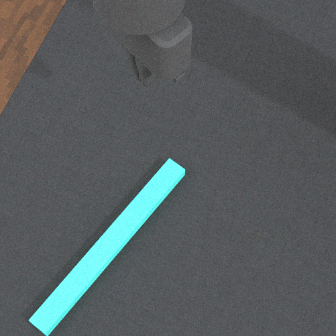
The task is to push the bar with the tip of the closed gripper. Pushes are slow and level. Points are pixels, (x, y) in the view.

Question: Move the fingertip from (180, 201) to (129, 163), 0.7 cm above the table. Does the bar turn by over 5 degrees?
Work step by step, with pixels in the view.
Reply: In the view, it goes mostly left.
The center of mass is at (110, 243).
The push's line passes above the center of mass.
Pushing left, above the center of mass, turns it counterclockwise.
Answer: Yes.
